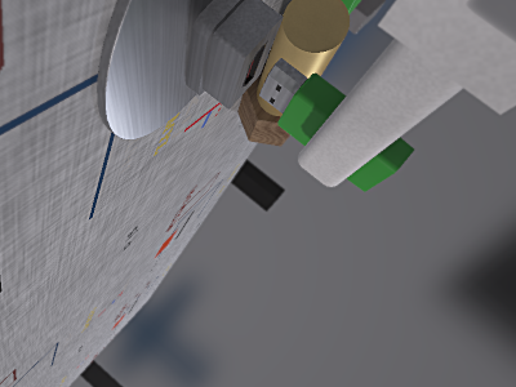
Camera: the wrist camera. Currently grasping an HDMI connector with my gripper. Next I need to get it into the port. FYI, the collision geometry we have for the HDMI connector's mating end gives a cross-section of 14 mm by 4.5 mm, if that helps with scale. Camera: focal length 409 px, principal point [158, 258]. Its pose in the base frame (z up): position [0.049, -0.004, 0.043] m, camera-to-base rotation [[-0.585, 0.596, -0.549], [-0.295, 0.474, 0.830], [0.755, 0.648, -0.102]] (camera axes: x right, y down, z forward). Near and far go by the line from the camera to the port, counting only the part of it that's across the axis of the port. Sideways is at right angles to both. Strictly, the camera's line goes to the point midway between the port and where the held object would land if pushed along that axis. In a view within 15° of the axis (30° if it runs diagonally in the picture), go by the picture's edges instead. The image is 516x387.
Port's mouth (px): [253, 67]
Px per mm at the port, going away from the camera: 0.7
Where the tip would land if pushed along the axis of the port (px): [253, 67]

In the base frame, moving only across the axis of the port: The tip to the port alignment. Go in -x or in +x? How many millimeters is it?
0.0 mm
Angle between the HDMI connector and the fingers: 90 degrees
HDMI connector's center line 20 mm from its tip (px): [326, 124]
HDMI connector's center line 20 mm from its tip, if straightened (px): [326, 124]
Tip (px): [268, 79]
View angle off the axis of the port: 78 degrees

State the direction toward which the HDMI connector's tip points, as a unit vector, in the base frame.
[0.00, 0.00, -1.00]
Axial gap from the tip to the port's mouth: 5.2 mm

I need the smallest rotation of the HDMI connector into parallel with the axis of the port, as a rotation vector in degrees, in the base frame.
[0, 0, 0]
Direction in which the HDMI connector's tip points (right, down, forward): [-0.75, -0.65, 0.10]
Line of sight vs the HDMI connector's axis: 81 degrees
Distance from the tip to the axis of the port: 0.1 mm
